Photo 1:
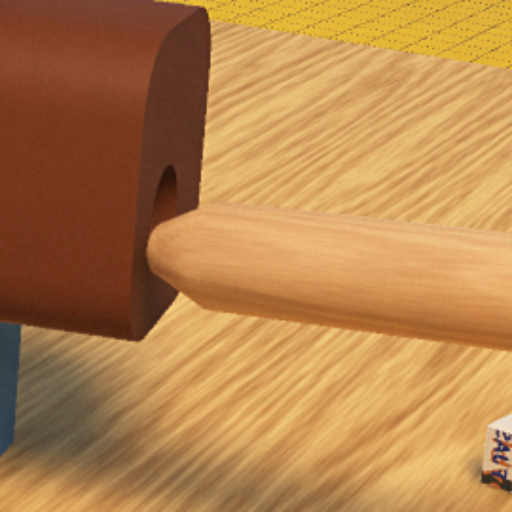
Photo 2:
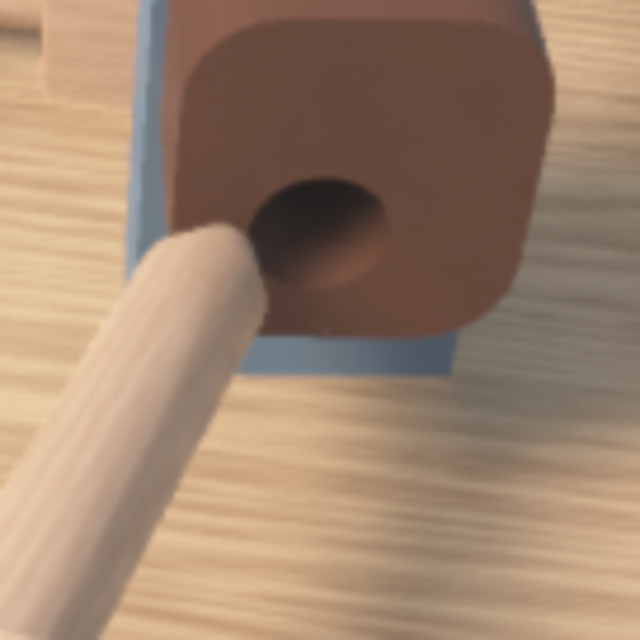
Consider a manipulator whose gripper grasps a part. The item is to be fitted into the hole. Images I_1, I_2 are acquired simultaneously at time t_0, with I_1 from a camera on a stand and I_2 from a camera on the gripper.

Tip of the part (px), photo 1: (161, 248)
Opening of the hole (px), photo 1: (162, 220)
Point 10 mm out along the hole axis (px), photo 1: (252, 233)
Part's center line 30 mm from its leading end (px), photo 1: (412, 279)
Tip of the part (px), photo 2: (223, 252)
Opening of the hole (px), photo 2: (318, 234)
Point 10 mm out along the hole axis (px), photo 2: (329, 311)
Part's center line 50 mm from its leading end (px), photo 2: (22, 612)
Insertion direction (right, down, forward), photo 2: [0.00, -0.73, 0.68]
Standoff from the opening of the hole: 0.0020 m
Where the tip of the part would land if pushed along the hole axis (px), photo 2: (222, 237)
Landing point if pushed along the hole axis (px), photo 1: (143, 246)
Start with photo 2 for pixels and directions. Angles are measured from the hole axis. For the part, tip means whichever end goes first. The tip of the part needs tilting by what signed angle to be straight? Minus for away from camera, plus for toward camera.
+11°
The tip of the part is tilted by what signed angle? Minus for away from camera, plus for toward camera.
-11°
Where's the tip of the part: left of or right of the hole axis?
Left
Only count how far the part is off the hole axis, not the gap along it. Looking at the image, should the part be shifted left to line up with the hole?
No
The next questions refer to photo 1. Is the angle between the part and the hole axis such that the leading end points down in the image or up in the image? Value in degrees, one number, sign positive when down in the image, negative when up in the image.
1
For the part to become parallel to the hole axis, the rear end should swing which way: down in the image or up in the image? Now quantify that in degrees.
Down, 1°
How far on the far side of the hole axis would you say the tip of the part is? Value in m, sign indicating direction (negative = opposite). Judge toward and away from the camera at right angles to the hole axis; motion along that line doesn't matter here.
-0.0079
